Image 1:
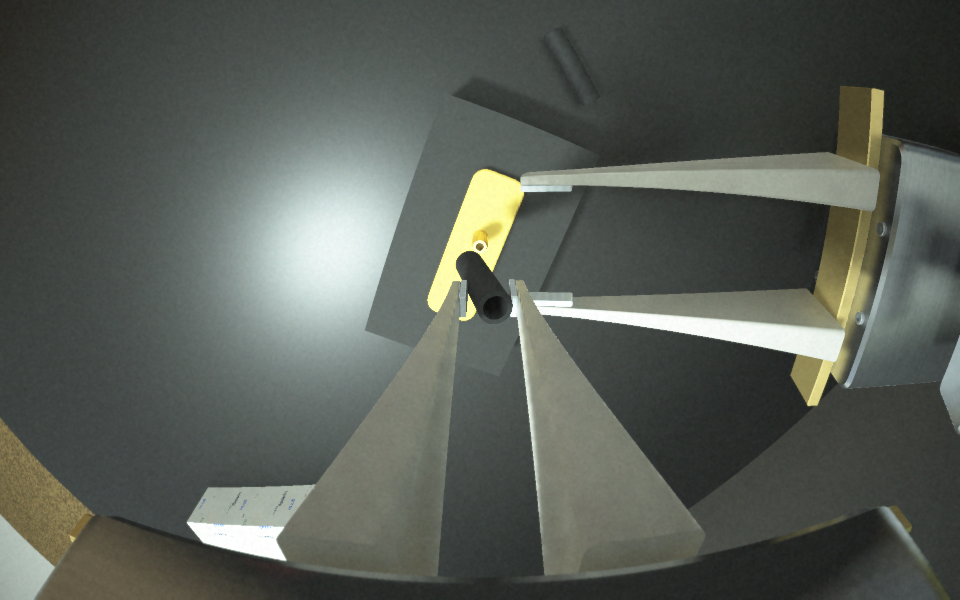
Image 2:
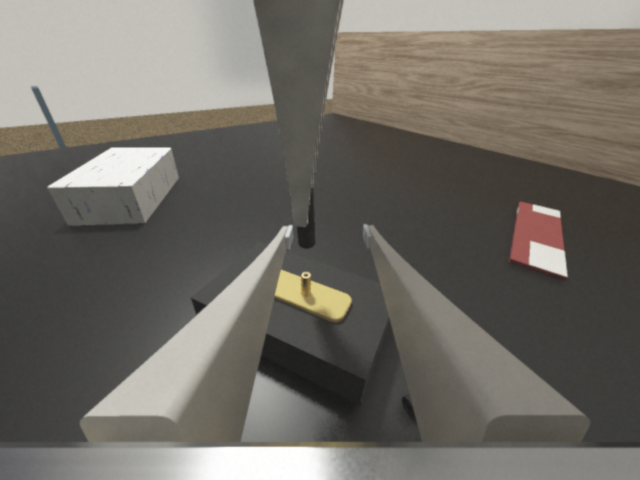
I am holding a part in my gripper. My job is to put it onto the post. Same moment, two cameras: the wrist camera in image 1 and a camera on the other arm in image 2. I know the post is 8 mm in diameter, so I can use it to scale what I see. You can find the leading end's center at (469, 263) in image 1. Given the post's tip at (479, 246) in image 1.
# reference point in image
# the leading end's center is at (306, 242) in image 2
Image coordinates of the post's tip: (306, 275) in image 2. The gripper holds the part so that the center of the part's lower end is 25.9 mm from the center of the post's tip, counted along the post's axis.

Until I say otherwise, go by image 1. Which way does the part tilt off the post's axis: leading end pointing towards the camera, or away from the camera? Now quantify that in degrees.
0°

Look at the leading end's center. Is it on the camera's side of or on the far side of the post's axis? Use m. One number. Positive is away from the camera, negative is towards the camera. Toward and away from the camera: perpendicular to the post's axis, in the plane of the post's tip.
0.0005
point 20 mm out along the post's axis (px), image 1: (479, 259)
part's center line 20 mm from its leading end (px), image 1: (479, 280)
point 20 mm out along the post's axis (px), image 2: (306, 253)
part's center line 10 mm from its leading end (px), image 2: (306, 232)
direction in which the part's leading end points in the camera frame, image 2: [0.00, 0.68, 0.73]
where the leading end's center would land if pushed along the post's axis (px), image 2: (306, 271)
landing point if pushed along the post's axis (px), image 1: (471, 247)

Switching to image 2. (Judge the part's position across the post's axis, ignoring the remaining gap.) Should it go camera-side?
Yes.

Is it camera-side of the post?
No.
